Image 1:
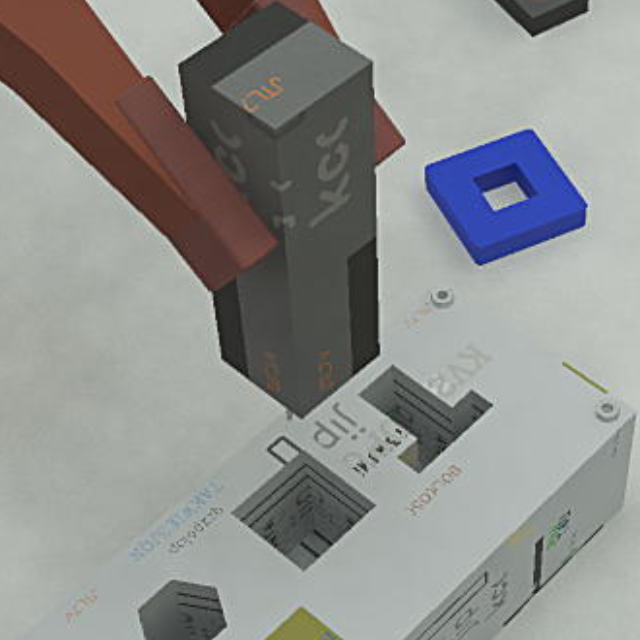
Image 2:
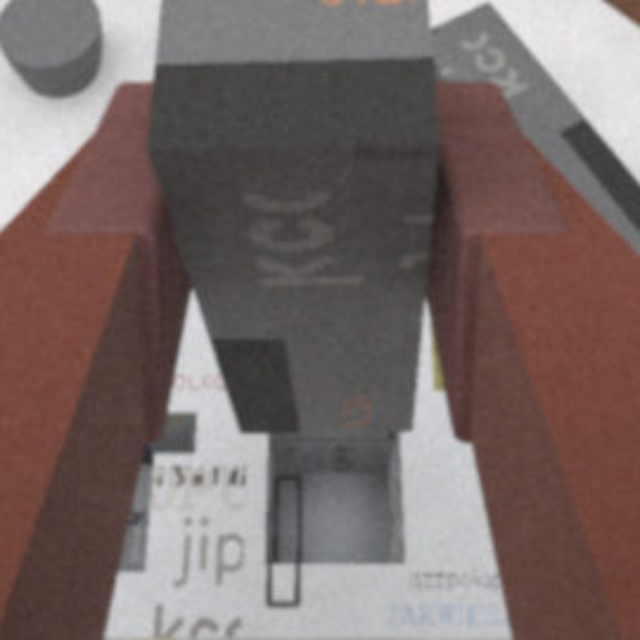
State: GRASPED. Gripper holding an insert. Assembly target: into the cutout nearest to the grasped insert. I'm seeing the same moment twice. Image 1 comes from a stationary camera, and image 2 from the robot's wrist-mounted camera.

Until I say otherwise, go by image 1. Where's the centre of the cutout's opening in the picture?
(303, 509)
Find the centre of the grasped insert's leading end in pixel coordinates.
(301, 357)
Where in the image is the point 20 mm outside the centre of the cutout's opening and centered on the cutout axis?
(296, 463)
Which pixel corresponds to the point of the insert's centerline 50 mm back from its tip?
(286, 186)
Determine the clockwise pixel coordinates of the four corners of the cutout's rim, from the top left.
(230, 512), (303, 449), (376, 505), (304, 571)
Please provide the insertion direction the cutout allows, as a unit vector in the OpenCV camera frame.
[0.00, 0.54, 0.84]
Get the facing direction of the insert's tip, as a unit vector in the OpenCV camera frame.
[-0.03, 0.56, 0.83]
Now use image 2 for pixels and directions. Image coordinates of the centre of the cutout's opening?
(334, 490)
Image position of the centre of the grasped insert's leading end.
(325, 349)
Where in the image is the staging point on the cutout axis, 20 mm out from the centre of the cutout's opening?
(336, 461)
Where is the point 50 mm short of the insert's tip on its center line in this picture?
(309, 186)
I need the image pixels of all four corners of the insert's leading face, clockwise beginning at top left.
(246, 273), (404, 270), (412, 431), (240, 434)
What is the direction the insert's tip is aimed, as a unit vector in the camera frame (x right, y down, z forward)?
[0.05, 0.57, 0.82]
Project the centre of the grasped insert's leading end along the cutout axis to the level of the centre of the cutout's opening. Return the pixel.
(321, 464)
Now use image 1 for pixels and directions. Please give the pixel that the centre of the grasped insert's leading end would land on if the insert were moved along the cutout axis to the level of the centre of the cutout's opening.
(323, 513)
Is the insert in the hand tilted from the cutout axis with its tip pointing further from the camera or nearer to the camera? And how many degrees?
nearer, 2 degrees
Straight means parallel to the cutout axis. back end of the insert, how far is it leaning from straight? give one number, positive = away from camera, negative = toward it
+2°
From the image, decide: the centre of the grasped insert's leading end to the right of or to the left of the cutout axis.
right
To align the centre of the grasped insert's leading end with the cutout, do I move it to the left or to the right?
left
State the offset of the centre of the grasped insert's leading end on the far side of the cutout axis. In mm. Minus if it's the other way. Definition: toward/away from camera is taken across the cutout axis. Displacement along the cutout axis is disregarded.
-2
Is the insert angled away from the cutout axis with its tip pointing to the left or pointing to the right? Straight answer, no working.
left
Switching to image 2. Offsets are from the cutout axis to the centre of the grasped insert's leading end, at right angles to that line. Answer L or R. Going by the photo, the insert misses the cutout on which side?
L
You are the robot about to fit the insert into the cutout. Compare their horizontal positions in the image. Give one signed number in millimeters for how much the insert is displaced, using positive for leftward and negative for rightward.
+2 mm
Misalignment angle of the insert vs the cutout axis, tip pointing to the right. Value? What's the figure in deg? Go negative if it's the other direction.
3
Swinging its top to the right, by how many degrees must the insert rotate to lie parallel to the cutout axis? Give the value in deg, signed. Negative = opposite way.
3
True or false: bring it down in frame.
True
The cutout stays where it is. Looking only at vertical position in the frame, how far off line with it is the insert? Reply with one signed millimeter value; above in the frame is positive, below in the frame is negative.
+5 mm
